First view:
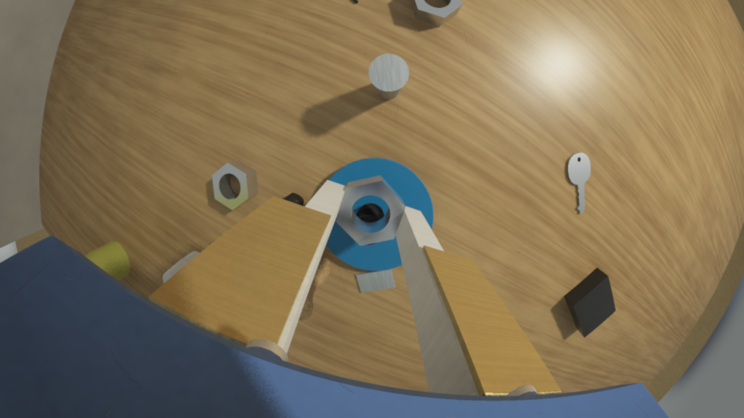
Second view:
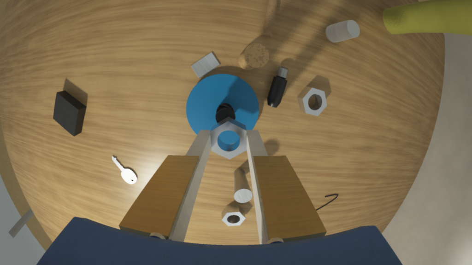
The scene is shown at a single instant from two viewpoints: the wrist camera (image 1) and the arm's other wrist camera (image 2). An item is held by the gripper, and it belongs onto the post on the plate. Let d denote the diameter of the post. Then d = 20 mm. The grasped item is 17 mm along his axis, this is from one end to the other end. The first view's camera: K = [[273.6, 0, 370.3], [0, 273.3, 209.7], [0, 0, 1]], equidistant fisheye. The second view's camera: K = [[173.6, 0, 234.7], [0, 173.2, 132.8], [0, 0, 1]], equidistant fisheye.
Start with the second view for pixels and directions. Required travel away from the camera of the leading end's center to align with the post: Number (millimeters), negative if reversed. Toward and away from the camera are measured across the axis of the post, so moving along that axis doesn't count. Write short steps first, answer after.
The second view: leading end at (229,134), post at (225,118)
The first view: leading end at (370,205), post at (367,230)
Let g be the gap along the axis, d the offset away from the second view's camera, and s the offset to the right in the second view
s ≈ 2.2 mm
In the second view it looks 16.6 mm out along the axis: 0.25 g + 0.97 d - 0.03 s = 16.6
In the first view it looks -14.4 mm out along the axis: 0.34 g - 0.94 d - 0.04 s = -14.4
Solving: g = 3.2 mm, d = 16.4 mm
Final answer: -16.4

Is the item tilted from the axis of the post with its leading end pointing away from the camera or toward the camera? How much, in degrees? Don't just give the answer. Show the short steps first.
If it were straight, the item would be seen about 20° from end-on
It's seen about 20° from end-on
Its back end leans 20 - 20 = 0°
Final answer: 0°

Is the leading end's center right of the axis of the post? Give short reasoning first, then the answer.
Leading end at (229,134), post at (225,118)
Gap along the axis ≈ 3.2 mm
Pushed straight on, it lands at (229,133)
Its miss has a component of 2.2 px right
Scale that way ≈ 1.02 px/mm
Offset = 2.2 / 1.02 = 2.2 mm
Final answer: yes

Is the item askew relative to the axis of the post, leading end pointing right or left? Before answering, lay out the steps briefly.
Leading end at (229,134)
10 mm back along its center line: (228,138)
If it were straight, that would be at (229,138)
The difference has a component of 0.7 px left
At about 1.08 px/mm, that's 0.7 / 1.08 = 0.6 mm
Its back end leans asin(0.6 / 10) = 3° that way, so its leading end points right
Final answer: right
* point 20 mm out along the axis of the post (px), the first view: (364,243)
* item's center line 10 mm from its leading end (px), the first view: (370,210)
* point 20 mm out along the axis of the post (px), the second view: (225,123)
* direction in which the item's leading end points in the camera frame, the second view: [0.00, -0.33, 0.94]
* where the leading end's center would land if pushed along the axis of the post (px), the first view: (370,204)
